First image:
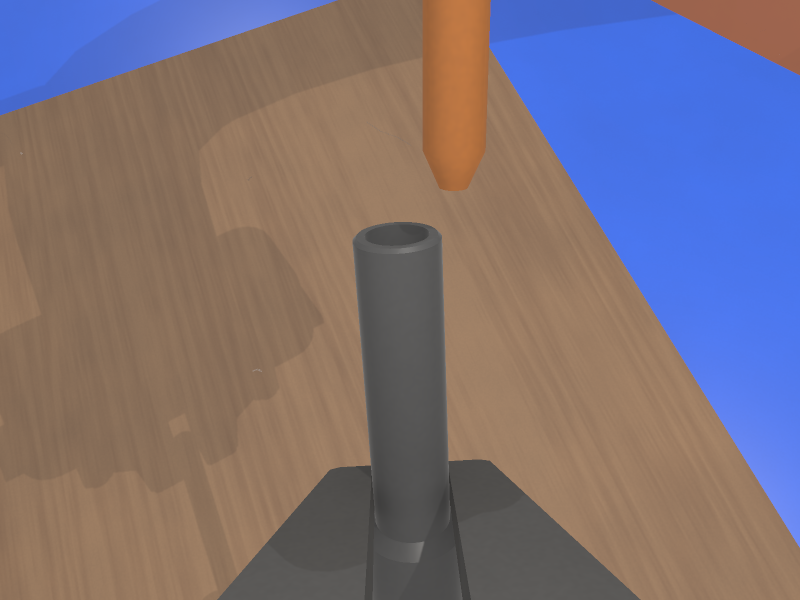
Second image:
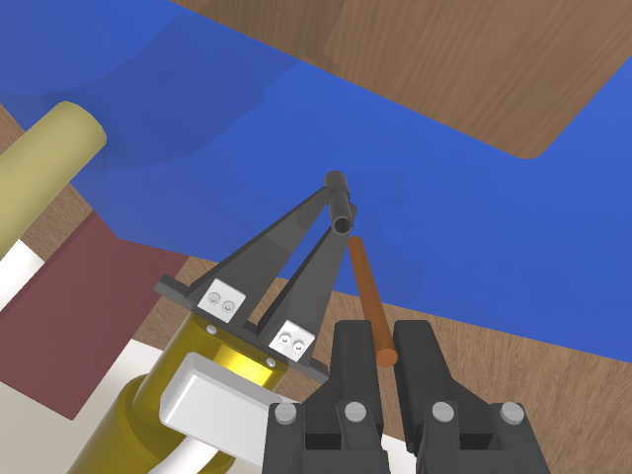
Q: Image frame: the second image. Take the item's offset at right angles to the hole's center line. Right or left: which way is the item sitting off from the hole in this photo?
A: right

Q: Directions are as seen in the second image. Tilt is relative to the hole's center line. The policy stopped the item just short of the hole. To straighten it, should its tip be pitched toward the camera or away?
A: Its tip should be pitched away from the camera.

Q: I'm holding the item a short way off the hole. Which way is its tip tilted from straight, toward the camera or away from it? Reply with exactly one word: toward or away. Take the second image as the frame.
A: toward

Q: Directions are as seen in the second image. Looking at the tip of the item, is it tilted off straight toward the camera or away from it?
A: Toward

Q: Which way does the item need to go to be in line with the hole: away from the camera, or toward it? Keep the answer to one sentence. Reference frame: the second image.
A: It needs to go toward the camera.
